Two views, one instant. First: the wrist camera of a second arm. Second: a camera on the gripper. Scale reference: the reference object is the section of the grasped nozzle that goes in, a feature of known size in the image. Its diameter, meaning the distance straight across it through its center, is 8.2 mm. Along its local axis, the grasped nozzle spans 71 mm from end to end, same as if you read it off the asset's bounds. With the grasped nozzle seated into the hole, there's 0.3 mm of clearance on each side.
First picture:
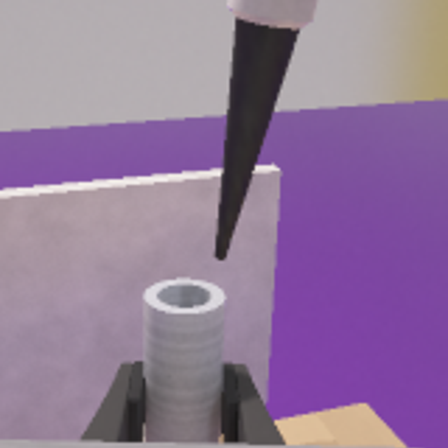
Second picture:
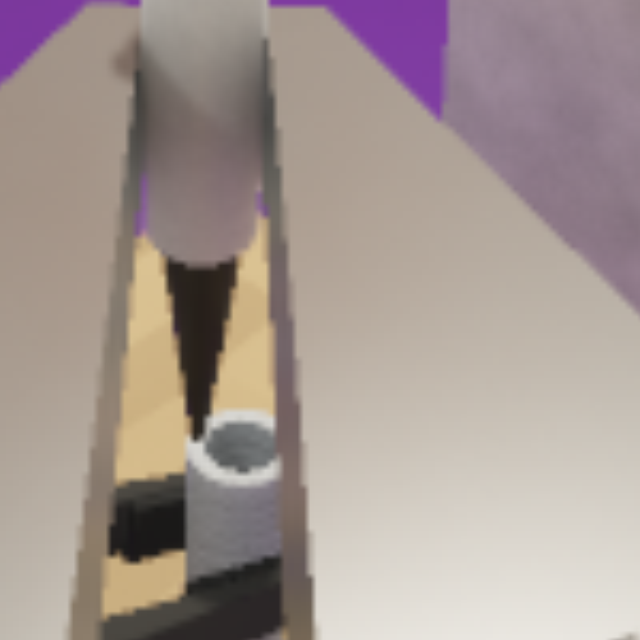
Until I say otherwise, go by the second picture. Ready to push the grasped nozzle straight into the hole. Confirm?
Not yet. Tilt the grasped nozzle's back end 10° away from the viewer, pivoting on its tip. Shift the grasped nozzle 5 mm to the right and 9 mm away from the viewer. Then push it straight in.
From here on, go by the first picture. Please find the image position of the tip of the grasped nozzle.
(219, 257)
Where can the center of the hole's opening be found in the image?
(184, 295)
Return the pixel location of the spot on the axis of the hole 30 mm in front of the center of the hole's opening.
(186, 108)
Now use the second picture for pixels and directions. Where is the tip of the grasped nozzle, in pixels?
(198, 435)
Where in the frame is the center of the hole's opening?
(242, 446)
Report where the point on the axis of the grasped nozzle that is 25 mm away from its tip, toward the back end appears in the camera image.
(200, 288)
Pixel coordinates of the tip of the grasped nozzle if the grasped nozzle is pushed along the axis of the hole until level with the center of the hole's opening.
(196, 497)
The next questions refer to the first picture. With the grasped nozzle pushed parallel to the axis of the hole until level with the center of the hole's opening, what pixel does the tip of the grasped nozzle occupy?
(218, 321)
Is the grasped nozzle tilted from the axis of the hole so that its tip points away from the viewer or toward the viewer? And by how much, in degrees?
Away, 5°
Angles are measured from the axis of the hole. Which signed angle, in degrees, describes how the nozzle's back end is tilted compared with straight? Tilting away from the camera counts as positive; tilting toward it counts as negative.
-5°
